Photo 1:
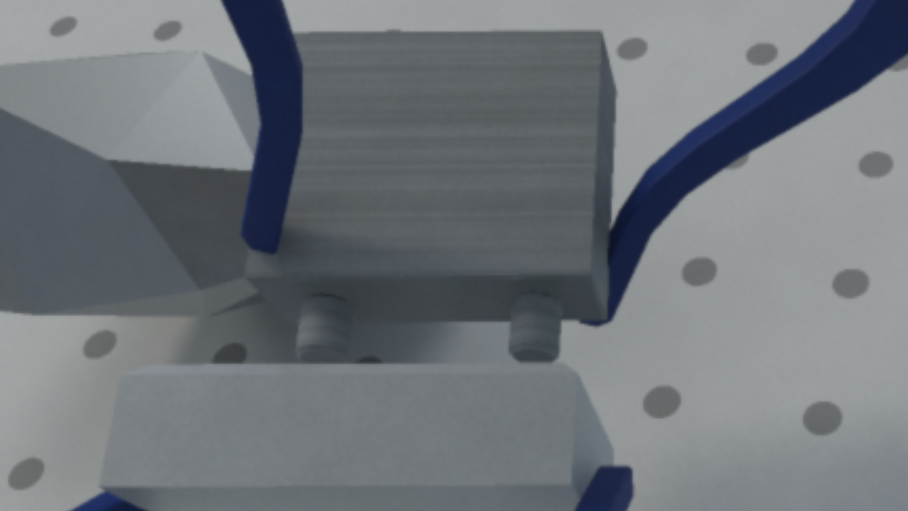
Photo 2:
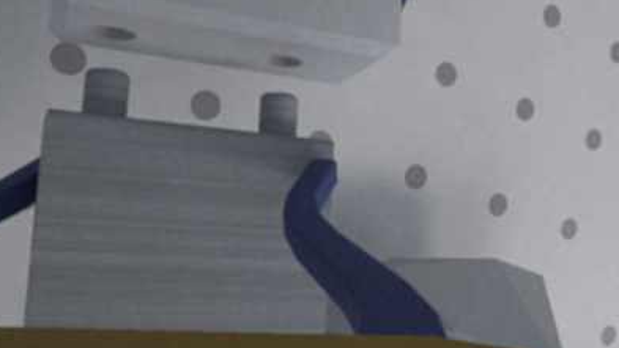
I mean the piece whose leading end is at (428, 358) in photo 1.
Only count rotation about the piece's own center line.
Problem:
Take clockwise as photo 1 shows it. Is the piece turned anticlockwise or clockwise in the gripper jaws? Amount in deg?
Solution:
30° anticlockwise
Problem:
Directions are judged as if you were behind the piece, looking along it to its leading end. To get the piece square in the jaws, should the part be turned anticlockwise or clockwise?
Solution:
anticlockwise
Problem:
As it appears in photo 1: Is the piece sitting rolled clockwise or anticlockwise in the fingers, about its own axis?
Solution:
anticlockwise
